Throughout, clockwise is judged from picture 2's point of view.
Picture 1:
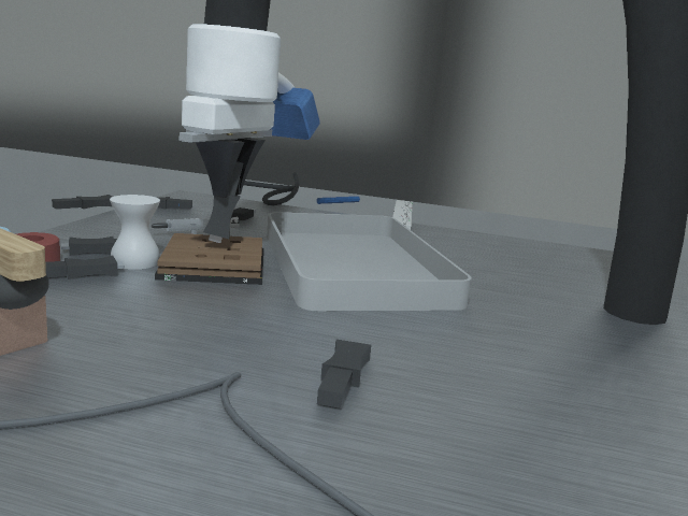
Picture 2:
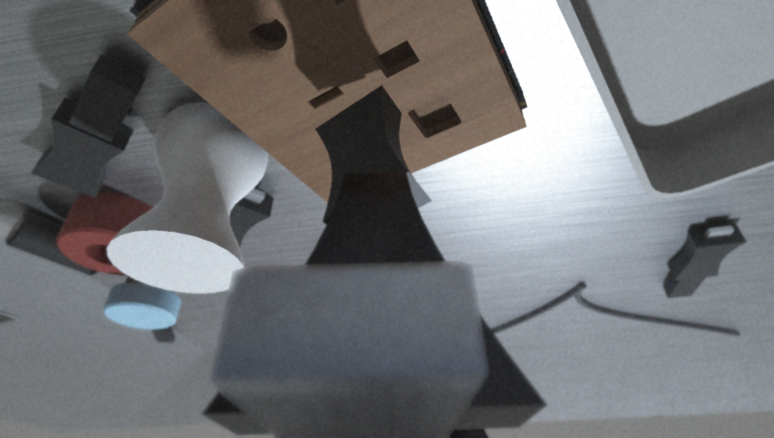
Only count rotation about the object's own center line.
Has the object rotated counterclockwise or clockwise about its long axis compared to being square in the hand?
Counterclockwise

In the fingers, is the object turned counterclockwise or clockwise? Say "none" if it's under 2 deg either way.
Counterclockwise
